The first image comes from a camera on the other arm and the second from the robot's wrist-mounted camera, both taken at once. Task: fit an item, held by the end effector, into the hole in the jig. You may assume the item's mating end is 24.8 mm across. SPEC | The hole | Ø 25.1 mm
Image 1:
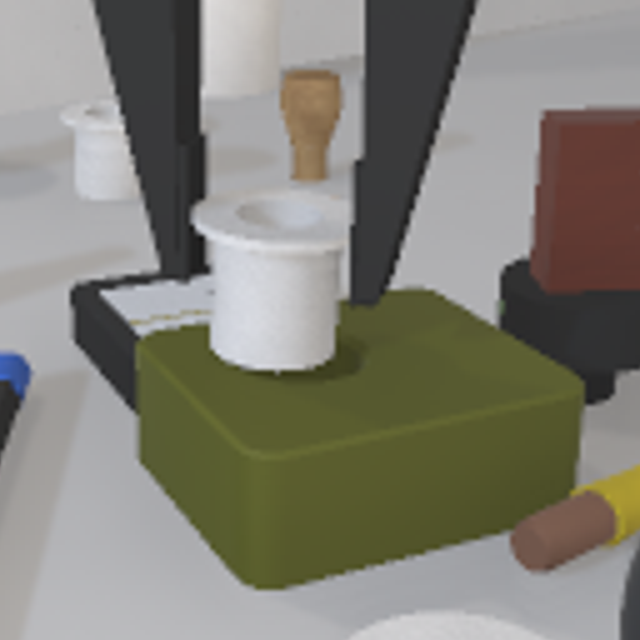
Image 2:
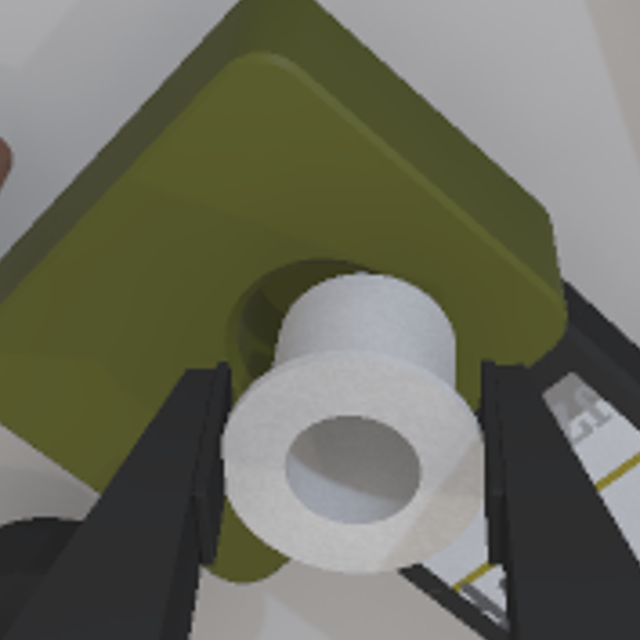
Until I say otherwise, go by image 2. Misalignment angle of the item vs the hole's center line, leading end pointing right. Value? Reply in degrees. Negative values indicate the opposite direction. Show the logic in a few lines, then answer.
Leading end at (366, 350)
20 mm back along its center line: (356, 435)
If it were straight, that would be at (363, 435)
The difference has a component of 6.4 px left
At about 7.8 px/mm, that's 6.4 / 7.8 = 0.8 mm
Its tail end leans asin(0.8 / 20) = 2° that way, so its leading end points right
Final answer: 2

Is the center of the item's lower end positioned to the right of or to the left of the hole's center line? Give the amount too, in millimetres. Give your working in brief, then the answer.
Leading end at (366, 350), hole at (325, 346)
Gap along the axis ≈ 0.7 mm
Pushed straight in, it lands at (367, 348)
Its miss has a component of 41.8 px right
Scale that way ≈ 7.16 px/mm
Offset = 41.8 / 7.16 = 5.8 mm
Final answer: right, 5.8 mm
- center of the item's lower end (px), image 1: (272, 344)
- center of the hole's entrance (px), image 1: (299, 352)
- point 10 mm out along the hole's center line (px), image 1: (300, 305)
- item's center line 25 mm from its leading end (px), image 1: (278, 226)
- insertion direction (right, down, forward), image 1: [0.00, 0.95, 0.33]
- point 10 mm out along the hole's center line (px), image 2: (321, 386)
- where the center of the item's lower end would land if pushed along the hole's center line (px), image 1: (272, 347)

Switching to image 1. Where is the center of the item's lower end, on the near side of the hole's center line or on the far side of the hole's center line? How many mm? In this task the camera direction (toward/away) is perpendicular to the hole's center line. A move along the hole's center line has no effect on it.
far side, 2.1 mm

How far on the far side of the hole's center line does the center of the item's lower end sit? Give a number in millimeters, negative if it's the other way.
2.1
